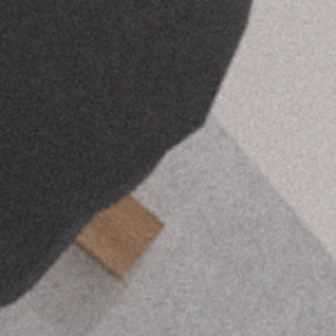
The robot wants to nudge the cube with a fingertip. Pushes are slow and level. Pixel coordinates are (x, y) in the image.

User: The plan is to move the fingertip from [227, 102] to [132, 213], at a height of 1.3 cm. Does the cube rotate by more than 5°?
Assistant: No
